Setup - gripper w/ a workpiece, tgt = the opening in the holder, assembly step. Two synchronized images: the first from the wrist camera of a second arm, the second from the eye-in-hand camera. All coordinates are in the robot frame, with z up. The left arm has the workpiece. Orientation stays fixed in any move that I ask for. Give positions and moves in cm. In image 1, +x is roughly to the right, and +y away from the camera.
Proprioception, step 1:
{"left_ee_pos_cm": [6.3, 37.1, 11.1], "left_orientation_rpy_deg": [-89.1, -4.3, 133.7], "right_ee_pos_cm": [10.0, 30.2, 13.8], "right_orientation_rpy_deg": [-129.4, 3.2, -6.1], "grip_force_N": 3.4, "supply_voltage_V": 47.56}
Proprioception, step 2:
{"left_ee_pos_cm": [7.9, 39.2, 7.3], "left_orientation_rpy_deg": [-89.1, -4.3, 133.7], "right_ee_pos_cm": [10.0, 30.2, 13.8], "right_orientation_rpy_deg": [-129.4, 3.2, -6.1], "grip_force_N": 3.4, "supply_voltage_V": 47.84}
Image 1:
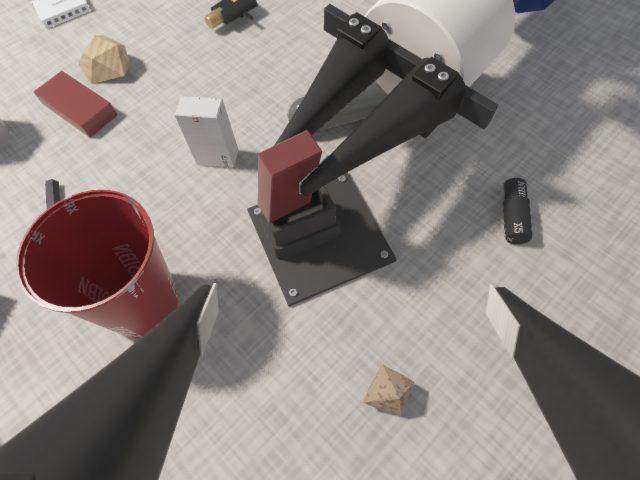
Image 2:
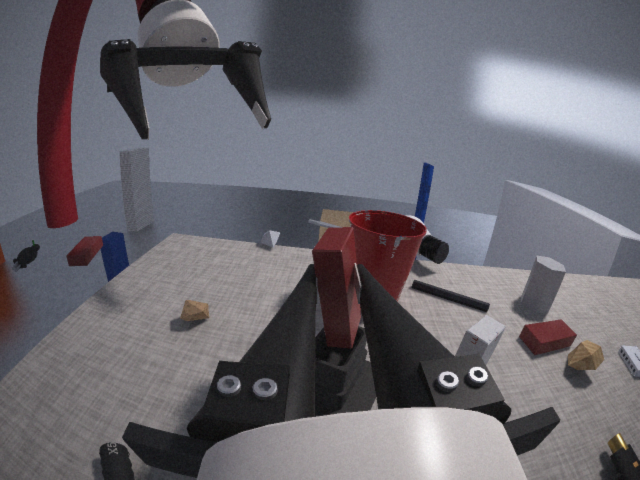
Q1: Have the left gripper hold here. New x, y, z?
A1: [7.9, 39.2, 7.3]
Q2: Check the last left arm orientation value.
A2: [-89.1, -4.3, 133.7]
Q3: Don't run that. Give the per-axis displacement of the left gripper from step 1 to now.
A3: [1.6, 2.1, -3.8]
